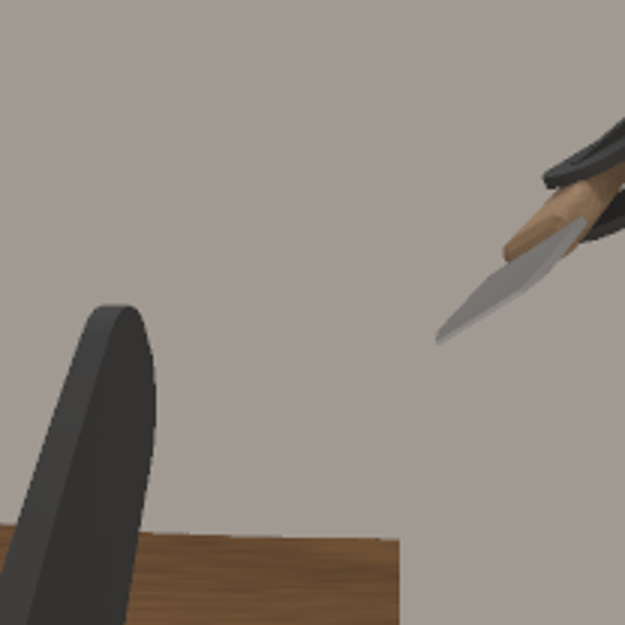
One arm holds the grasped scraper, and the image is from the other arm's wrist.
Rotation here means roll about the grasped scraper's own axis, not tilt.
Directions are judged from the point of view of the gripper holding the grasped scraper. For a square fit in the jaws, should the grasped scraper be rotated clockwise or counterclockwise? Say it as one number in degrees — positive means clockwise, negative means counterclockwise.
-14
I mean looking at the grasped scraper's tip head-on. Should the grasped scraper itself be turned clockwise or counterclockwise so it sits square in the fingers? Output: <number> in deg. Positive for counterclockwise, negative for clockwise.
-14
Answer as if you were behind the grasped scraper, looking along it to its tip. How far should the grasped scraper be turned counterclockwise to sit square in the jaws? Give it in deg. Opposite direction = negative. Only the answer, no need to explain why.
14
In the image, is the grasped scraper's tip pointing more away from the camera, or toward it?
toward
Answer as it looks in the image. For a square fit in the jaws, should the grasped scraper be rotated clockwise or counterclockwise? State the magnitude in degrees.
14° clockwise
